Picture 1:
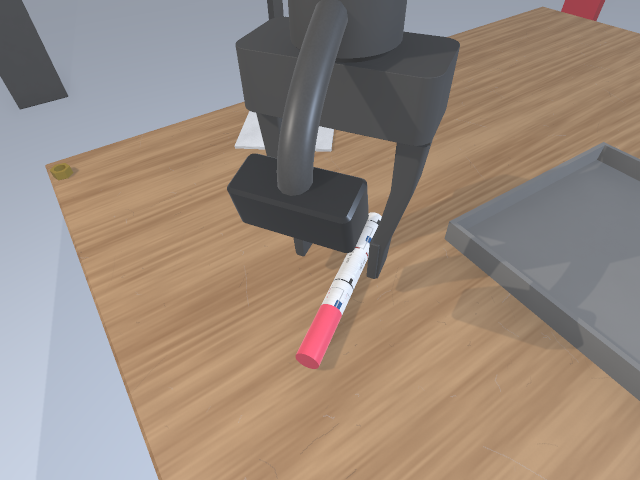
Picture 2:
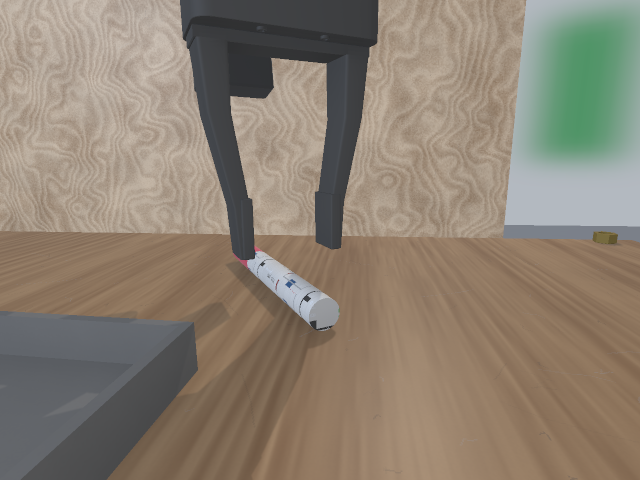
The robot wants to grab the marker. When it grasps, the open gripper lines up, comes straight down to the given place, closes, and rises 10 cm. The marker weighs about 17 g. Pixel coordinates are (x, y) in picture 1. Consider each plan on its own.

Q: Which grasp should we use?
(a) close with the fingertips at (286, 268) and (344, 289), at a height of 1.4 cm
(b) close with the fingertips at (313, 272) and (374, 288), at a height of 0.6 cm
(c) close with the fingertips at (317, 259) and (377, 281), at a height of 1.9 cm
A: (b)

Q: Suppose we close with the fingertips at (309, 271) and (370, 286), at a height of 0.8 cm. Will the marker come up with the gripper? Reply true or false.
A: true

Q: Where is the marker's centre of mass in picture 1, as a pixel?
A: (345, 280)

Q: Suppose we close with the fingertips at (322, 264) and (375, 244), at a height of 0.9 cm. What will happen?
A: A finger hits the marker on the way in.

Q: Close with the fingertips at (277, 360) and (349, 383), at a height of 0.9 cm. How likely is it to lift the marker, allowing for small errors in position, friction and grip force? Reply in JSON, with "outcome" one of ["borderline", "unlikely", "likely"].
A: {"outcome": "borderline"}

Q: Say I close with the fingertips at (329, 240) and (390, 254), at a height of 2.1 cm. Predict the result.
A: The fingers miss it, and close on air.
